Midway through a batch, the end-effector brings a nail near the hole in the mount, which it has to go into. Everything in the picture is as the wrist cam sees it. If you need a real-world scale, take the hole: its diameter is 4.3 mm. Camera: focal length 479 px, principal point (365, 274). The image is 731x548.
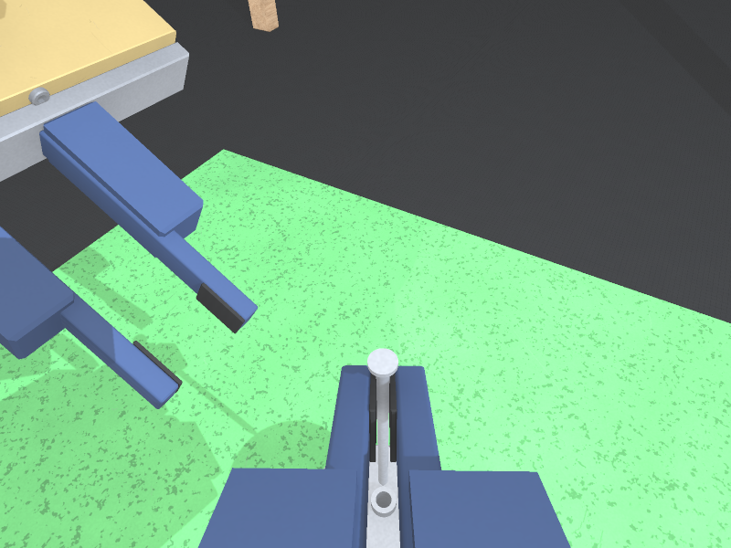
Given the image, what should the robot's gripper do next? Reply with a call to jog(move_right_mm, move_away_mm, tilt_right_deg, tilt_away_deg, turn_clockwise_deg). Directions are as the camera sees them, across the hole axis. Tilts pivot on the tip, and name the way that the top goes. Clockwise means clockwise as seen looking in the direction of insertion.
jog(0.1, -0.2, 0, 0, 0)

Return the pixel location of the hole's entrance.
(383, 499)

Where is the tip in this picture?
(383, 485)

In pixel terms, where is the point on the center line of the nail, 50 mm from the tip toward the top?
(382, 384)

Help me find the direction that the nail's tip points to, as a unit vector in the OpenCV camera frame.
[0.03, 0.69, 0.73]

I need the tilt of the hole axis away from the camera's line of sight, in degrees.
18 degrees

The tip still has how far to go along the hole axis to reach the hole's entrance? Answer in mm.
10.5 mm

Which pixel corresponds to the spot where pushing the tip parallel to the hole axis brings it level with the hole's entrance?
(383, 499)

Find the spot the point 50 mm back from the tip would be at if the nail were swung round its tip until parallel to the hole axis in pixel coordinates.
(382, 385)
